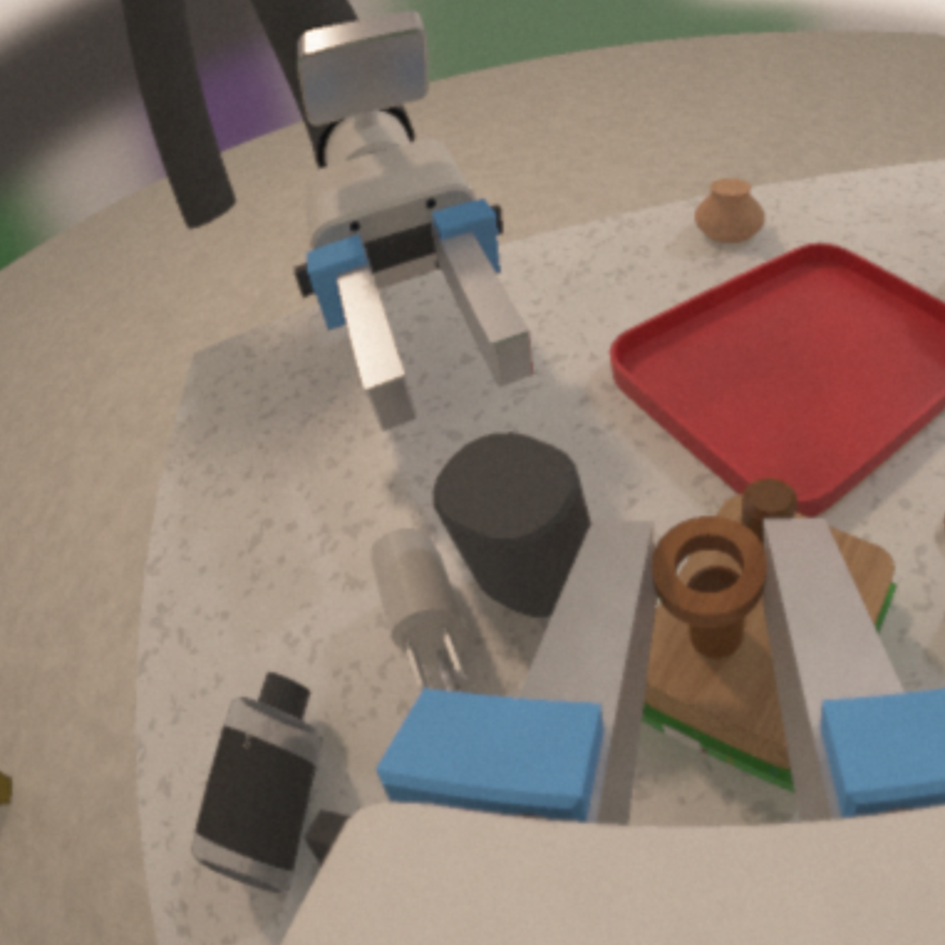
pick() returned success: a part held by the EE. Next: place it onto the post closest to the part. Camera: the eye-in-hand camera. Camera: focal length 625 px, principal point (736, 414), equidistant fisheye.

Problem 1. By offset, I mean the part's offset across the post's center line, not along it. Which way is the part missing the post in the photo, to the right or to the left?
It's missing it to the left.

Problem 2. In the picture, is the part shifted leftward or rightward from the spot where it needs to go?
It's shifted leftward.

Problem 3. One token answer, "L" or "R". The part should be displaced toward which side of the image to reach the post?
R
